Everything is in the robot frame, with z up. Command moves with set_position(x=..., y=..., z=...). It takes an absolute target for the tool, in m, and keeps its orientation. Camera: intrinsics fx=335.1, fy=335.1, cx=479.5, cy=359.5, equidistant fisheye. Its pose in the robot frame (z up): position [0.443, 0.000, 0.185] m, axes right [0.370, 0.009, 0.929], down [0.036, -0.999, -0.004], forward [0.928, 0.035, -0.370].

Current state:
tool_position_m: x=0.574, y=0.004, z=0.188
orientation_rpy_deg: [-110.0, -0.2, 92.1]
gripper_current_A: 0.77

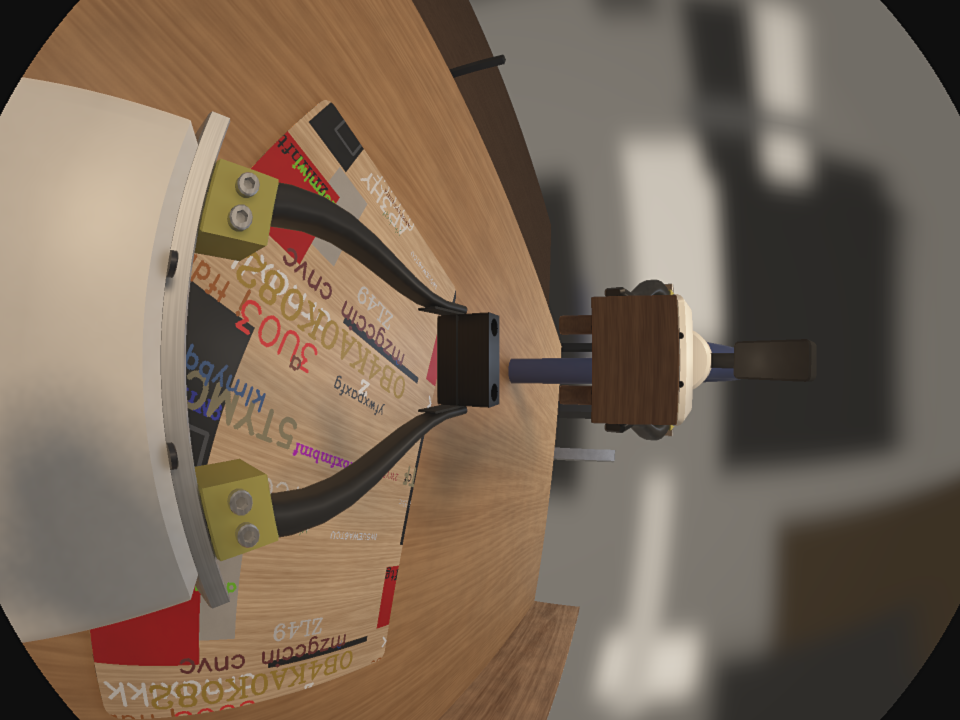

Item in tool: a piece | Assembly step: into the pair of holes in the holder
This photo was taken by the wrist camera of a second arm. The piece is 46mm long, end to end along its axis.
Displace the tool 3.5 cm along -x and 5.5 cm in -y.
set_position(x=0.539, y=-0.051, z=0.188)

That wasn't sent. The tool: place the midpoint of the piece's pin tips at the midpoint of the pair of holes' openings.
set_position(x=0.575, y=0.004, z=0.160)

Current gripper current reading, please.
0.77 A
